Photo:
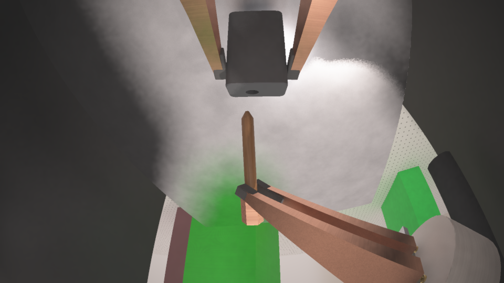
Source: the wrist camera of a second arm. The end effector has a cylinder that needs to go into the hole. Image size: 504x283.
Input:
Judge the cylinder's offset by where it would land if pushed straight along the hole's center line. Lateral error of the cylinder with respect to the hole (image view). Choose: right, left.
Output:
Left
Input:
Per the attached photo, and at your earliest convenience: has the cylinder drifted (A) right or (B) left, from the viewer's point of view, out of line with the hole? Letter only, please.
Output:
B
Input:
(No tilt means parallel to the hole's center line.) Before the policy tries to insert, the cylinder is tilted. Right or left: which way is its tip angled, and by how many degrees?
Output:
Left, 2 degrees
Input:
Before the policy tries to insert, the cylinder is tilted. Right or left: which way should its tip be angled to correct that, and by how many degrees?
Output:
Right, 2 degrees
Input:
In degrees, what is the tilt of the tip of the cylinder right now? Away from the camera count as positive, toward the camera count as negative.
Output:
-5°
